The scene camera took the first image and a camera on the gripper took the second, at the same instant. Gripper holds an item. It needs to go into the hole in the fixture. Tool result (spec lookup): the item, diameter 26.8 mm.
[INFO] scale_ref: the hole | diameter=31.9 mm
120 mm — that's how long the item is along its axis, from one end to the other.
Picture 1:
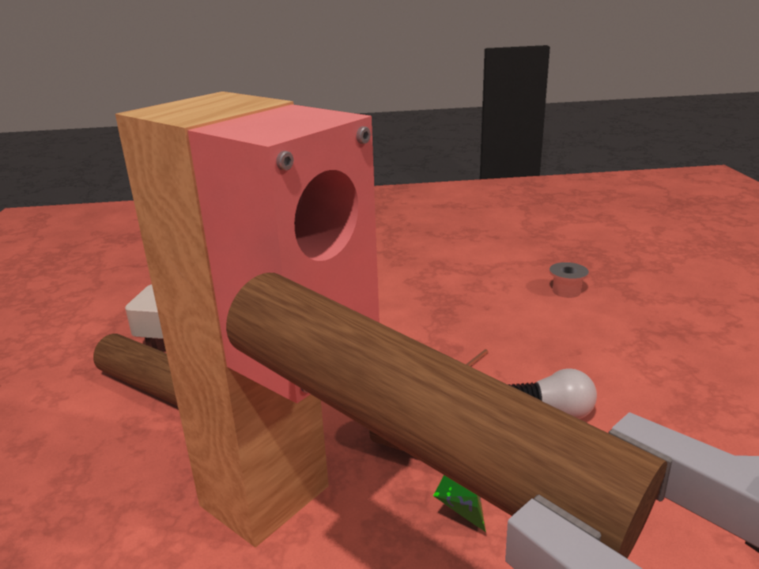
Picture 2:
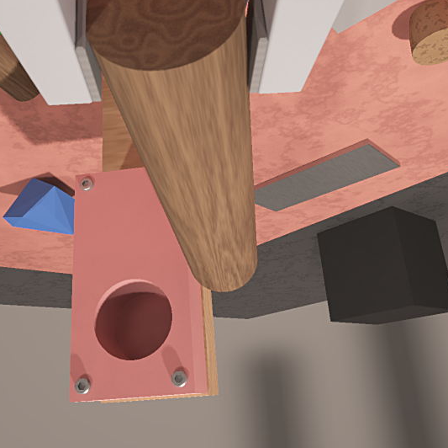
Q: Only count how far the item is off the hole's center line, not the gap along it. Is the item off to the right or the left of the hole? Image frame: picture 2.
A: It's off to the right.

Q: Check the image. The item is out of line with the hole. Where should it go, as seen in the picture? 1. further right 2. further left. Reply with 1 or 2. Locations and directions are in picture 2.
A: 2

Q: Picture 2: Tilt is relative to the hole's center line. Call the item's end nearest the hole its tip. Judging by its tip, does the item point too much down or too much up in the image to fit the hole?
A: down

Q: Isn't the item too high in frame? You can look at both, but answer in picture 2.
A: Yes

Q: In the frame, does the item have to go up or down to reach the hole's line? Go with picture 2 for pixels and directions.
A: It has to go down in the frame.
